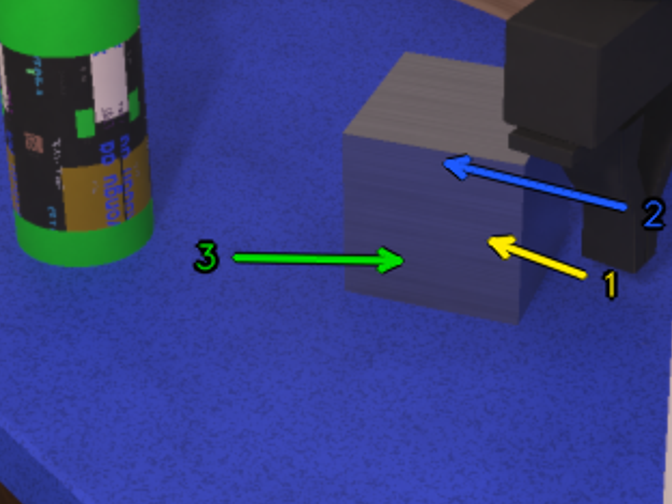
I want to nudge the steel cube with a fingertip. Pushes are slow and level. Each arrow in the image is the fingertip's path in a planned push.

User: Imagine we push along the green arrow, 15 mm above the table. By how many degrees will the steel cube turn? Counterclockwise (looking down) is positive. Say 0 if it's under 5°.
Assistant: 14
